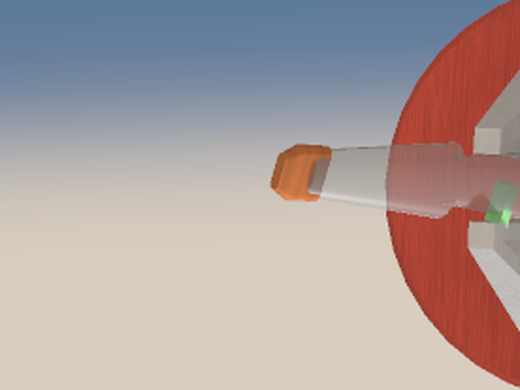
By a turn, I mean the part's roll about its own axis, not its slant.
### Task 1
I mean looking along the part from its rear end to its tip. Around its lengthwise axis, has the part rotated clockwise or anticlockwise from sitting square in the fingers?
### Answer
Anticlockwise

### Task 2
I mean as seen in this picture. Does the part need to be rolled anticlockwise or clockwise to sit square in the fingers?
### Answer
Anticlockwise

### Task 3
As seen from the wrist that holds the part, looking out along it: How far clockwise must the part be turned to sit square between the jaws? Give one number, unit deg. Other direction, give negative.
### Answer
18

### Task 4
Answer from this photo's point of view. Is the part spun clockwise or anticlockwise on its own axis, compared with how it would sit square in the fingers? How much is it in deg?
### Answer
18° clockwise
